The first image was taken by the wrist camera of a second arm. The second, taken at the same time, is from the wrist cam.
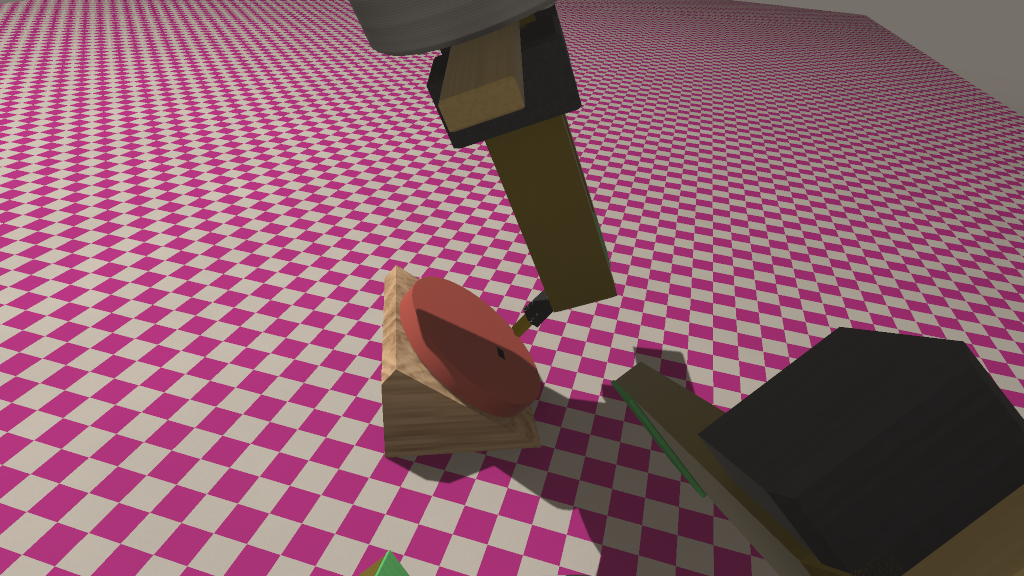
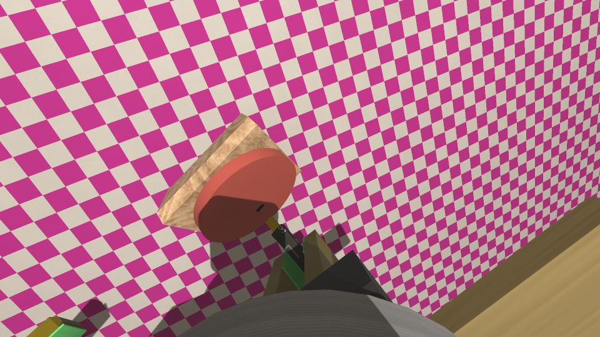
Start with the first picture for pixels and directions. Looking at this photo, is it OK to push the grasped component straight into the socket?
Not yet. Twist the grasped component 6 degrees clockwise, as seen from its back end. Move the grasped component 1.6 mm down in the image and 1.1 mm farther from the camera. Then guide it straight in.
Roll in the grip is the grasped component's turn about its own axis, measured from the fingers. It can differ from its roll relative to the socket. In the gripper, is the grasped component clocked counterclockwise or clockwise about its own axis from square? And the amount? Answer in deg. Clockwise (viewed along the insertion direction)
Can't tell exactly from this view: somewhere between 16 degrees clockwise and 15 degrees counterclockwise. I'd look again from closer, or from another side.
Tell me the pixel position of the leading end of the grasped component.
(515, 332)
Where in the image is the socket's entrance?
(500, 353)
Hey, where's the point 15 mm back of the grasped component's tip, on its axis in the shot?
(545, 302)
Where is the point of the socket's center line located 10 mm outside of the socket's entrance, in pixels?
(520, 334)
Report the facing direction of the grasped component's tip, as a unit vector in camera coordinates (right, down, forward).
[-0.67, 0.67, 0.31]
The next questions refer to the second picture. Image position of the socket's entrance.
(260, 208)
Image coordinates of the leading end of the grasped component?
(269, 219)
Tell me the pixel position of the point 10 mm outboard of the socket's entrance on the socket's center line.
(271, 220)
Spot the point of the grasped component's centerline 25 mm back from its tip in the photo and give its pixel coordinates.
(300, 255)
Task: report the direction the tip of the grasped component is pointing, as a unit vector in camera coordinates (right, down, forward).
[-0.65, -0.59, 0.47]
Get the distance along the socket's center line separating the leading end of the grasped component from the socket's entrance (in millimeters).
9.7 mm
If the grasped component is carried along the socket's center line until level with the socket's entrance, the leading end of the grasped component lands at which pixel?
(258, 207)
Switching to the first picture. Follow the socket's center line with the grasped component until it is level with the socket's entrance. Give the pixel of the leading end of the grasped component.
(496, 350)
